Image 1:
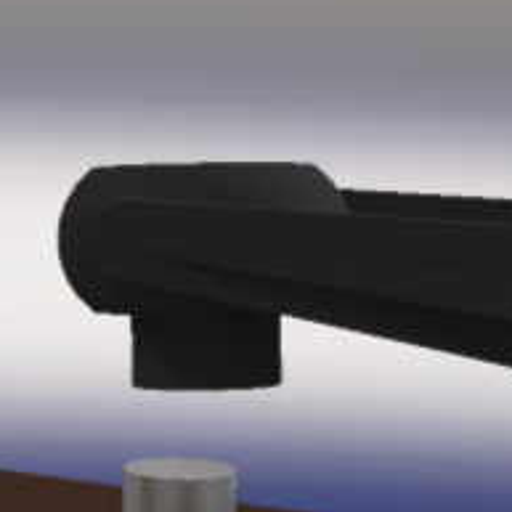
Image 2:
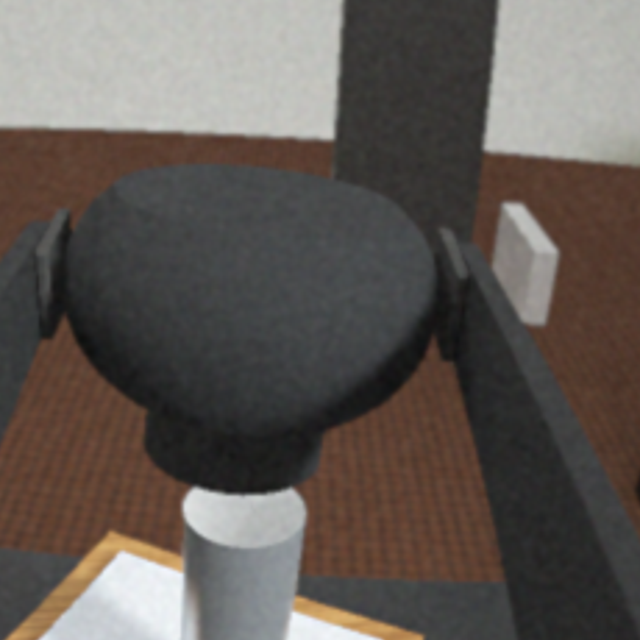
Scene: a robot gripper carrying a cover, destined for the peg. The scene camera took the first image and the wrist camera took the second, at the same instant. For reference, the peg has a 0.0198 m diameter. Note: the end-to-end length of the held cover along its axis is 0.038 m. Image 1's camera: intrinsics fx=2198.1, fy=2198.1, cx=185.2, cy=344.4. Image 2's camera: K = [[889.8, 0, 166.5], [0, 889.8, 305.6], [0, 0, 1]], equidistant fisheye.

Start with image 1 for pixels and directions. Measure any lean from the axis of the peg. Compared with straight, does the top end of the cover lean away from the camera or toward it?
away

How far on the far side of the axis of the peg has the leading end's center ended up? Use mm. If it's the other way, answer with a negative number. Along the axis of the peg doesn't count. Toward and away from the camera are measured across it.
-5

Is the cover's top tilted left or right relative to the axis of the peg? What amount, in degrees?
2.8 deg left

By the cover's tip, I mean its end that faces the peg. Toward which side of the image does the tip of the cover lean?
Right

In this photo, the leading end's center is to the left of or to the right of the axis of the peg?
Right

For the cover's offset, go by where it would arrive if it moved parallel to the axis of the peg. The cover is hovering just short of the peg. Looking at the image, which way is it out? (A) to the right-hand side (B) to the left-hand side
A

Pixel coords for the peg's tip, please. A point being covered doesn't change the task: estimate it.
(180, 468)

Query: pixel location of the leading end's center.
(206, 385)

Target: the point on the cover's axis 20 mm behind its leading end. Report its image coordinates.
(205, 270)

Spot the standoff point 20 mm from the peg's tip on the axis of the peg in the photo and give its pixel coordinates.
(183, 356)

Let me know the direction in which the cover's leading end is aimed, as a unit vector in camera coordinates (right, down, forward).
[0.02, 1.00, 0.05]

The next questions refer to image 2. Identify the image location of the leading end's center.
(232, 448)

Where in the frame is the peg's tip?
(244, 508)

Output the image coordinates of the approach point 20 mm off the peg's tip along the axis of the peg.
(252, 403)

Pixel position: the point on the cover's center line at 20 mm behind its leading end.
(247, 322)

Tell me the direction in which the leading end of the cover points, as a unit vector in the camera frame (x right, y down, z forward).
[-0.07, 0.93, 0.35]

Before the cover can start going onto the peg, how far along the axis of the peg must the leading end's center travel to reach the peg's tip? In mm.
16 mm

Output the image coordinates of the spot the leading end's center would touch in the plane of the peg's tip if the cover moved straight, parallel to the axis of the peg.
(227, 531)

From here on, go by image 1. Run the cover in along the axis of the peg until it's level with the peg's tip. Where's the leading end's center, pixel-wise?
(203, 474)

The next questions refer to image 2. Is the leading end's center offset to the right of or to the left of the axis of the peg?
Left

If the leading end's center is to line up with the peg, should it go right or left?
Right
